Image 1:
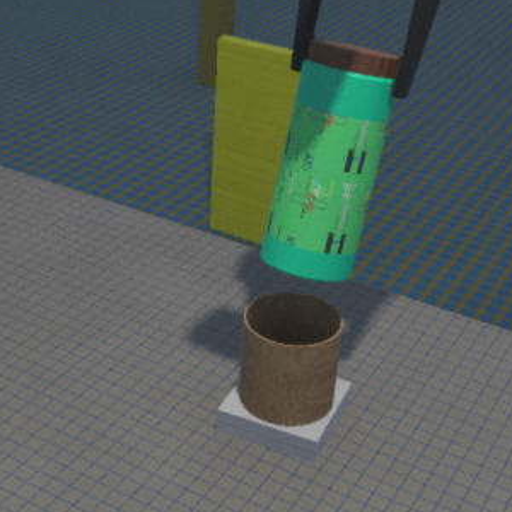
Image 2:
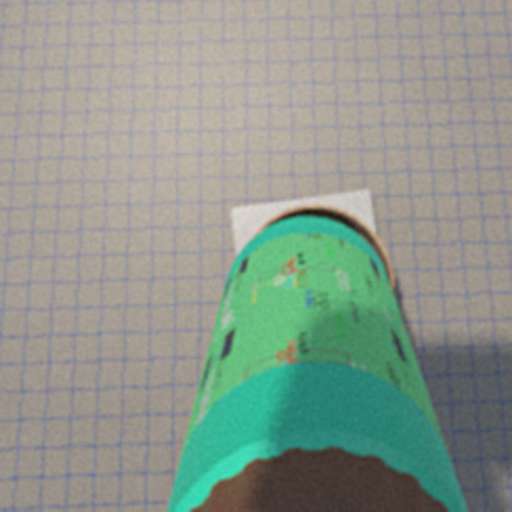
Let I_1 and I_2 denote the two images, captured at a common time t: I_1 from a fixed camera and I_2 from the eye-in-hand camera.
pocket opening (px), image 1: (293, 318)
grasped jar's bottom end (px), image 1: (304, 266)
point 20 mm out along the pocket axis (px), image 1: (295, 292)
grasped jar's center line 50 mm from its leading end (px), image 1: (322, 192)
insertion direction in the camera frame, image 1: [-0.03, 0.87, 0.49]
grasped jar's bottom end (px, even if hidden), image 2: (307, 298)
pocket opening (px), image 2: (315, 286)
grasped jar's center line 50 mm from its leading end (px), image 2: (309, 370)
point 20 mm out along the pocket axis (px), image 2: (317, 291)
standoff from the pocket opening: 41.5 mm
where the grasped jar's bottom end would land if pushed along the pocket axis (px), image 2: (304, 285)
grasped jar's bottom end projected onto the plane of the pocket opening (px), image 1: (299, 320)

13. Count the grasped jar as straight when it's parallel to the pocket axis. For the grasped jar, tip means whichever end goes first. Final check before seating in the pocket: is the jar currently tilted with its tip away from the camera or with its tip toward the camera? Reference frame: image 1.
It is tilted with its tip 14° toward the camera.

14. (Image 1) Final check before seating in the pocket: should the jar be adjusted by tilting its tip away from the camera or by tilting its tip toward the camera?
It should be adjusted by tilting its tip 14° away from the camera.

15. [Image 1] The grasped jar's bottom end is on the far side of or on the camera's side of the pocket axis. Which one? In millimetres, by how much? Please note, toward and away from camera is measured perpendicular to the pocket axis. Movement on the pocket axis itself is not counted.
camera's side, 2.3 mm

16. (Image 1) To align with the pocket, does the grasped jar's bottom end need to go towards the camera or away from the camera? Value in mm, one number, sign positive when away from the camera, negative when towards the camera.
2.3

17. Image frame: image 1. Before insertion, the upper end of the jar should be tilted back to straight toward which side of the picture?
Left

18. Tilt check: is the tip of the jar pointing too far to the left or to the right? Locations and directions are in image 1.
left

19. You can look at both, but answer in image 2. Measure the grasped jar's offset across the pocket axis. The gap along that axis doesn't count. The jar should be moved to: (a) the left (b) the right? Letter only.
b

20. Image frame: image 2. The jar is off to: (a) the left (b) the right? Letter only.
a
